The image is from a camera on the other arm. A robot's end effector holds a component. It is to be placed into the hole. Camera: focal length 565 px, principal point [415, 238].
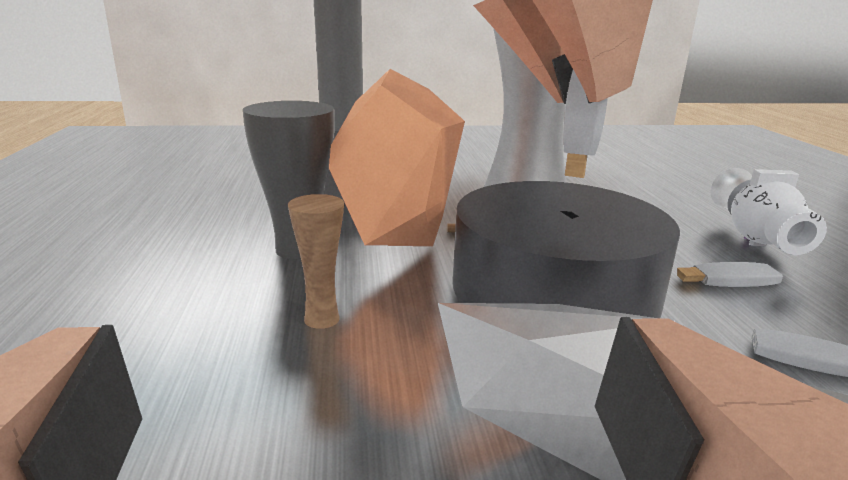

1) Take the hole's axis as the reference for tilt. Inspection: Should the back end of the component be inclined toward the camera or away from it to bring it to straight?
The back end should be inclined 13° toward the camera.
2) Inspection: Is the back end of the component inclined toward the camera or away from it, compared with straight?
The back end is inclined 13° away from the camera.
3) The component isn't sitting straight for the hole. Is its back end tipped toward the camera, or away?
Away
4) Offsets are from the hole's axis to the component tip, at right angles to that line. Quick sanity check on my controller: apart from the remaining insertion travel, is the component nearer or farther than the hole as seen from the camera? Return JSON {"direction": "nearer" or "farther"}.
{"direction": "nearer"}
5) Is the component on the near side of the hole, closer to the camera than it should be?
Yes
